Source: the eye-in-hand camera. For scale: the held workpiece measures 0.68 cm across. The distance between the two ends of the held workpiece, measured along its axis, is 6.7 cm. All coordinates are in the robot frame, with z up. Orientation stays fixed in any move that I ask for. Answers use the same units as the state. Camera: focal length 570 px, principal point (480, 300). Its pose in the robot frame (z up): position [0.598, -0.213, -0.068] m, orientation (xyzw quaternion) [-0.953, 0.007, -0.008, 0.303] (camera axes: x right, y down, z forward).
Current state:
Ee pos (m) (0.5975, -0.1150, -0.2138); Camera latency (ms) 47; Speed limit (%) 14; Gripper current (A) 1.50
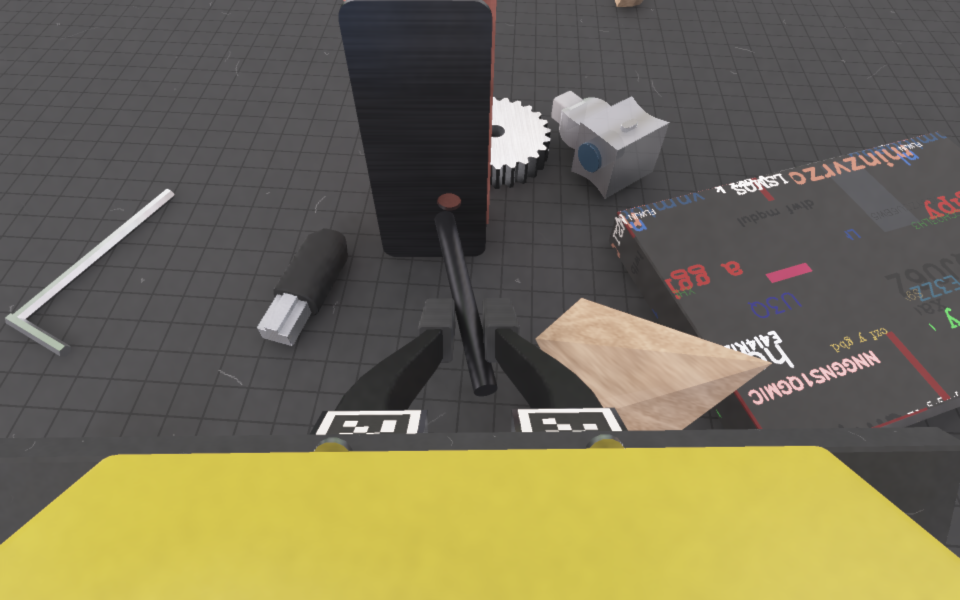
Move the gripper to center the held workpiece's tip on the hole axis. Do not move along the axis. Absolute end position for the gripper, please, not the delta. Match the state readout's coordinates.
(0.5991, -0.1150, -0.2137)
